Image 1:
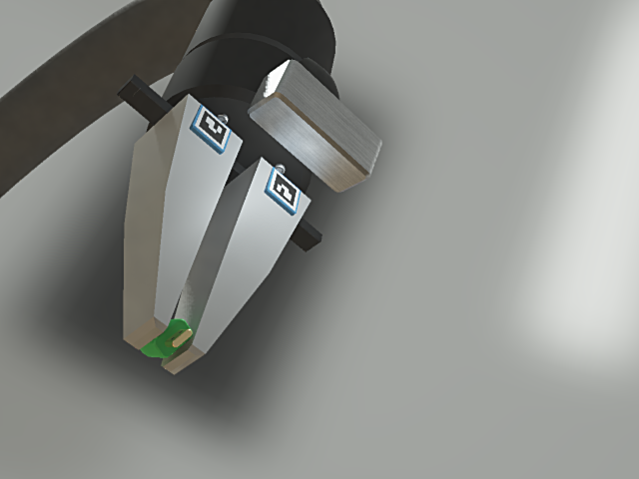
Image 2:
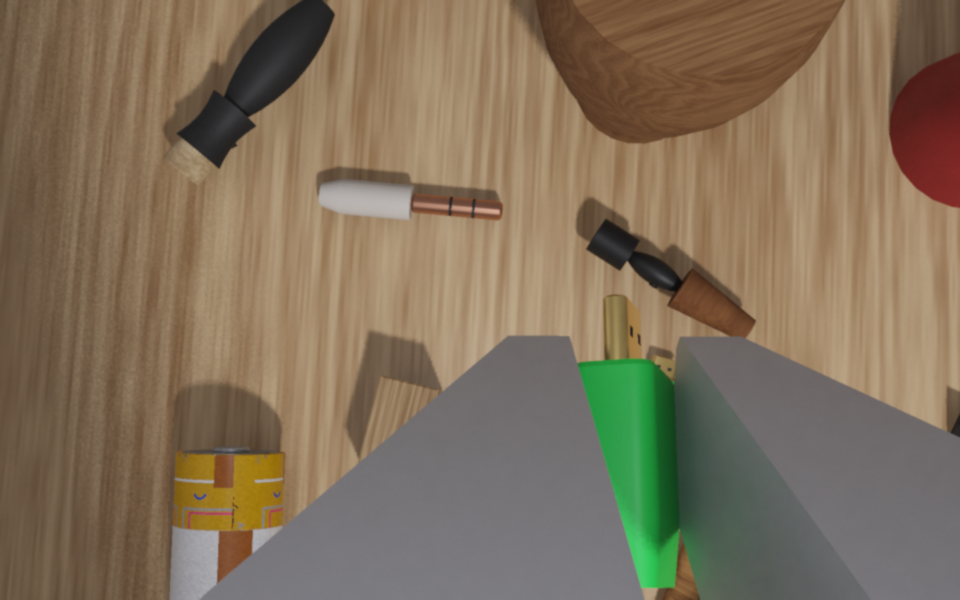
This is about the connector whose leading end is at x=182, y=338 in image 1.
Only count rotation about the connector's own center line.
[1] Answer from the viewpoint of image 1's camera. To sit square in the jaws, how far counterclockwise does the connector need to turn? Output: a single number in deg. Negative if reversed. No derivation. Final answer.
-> 19

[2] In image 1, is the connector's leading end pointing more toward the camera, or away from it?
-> toward
